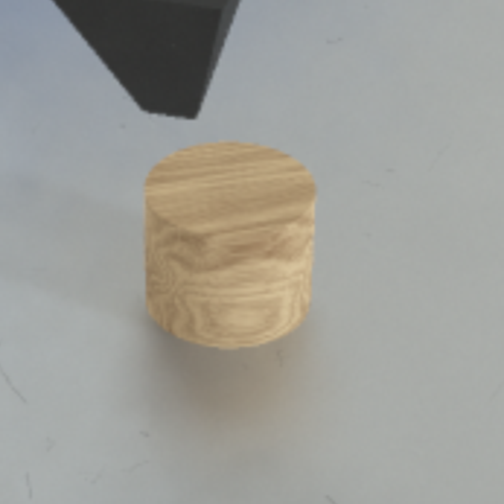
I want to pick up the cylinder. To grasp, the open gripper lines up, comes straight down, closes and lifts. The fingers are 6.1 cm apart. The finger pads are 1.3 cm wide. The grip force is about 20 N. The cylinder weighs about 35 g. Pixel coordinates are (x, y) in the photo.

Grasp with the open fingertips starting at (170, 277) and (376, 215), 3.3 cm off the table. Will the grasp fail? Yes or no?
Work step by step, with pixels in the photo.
Way in: clear.
The fingers overlap it by 0.4 cm from their tips.
They meet a corner or a slope.
That's too steep for friction to hold.
Answer: Yes
